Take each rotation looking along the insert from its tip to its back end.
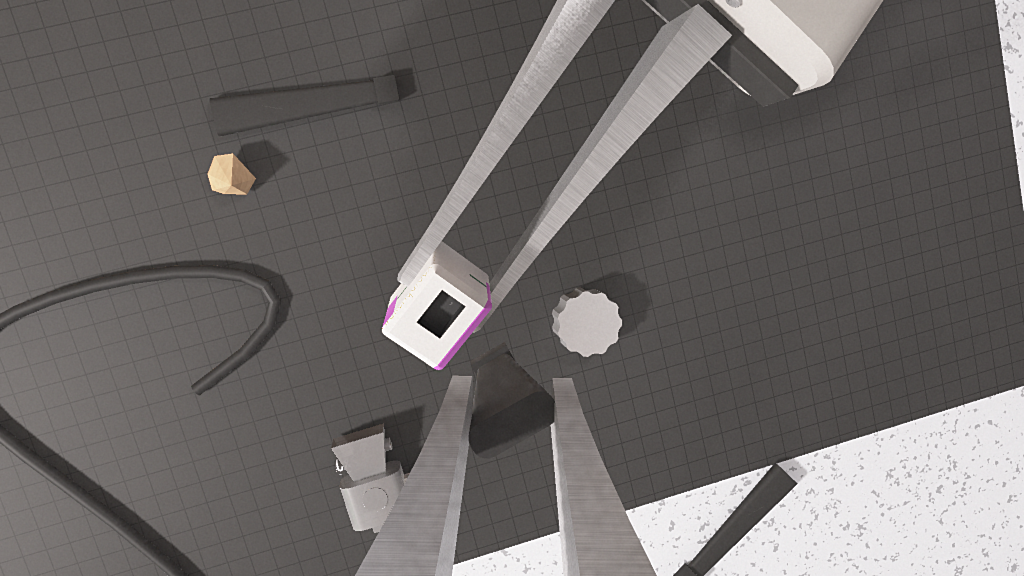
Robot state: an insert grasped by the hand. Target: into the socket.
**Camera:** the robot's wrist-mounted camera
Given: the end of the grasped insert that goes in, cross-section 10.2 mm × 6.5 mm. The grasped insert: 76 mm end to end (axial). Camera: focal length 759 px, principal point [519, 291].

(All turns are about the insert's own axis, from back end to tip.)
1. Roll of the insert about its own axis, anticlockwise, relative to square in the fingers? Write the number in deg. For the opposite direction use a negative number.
-30.0

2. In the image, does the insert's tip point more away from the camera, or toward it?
Away

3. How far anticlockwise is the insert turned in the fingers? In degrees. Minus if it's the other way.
-30.0
